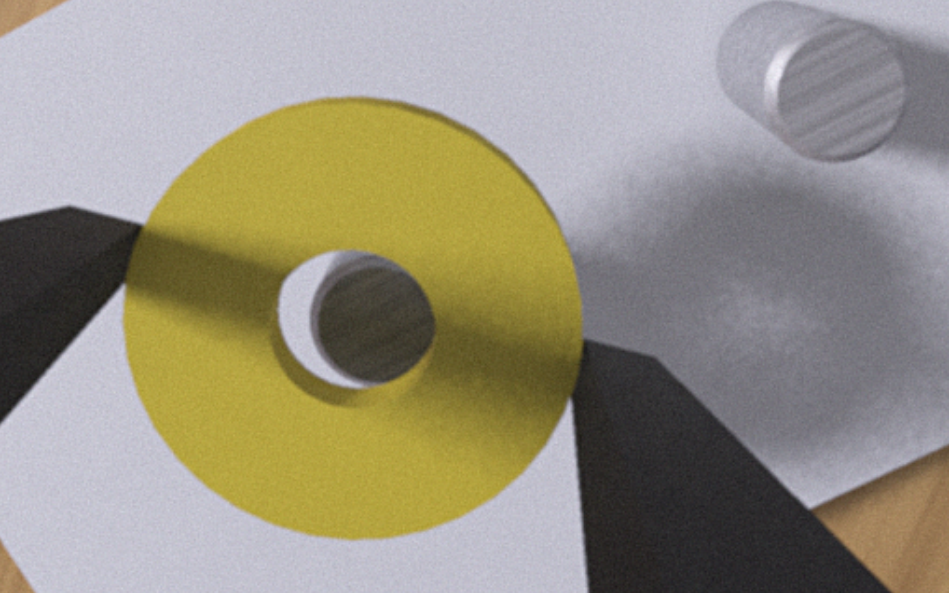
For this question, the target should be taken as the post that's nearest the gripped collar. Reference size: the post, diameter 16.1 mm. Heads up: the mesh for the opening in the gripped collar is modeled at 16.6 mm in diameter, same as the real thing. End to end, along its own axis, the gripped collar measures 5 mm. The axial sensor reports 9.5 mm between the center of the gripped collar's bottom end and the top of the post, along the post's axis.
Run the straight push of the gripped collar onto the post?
No. Shift the gripped collar 2.4 mm right and 4.8 mm farther from the camera. Then guide it straight on.

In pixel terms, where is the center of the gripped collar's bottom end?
(358, 312)

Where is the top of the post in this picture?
(378, 325)

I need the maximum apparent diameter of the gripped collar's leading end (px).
441

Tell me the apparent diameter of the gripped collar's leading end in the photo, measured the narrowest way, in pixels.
415

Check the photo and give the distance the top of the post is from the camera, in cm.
12.1 cm

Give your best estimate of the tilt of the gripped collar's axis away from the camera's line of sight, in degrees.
22.9

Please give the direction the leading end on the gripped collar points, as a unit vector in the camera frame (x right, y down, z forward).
[0.01, -0.17, 0.99]

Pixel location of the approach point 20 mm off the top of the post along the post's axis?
(353, 407)

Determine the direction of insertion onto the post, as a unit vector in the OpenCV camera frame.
[0.01, -0.17, 0.99]

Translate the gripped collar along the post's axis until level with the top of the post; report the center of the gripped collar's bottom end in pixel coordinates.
(370, 280)

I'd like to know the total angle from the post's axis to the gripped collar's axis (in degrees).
0.0
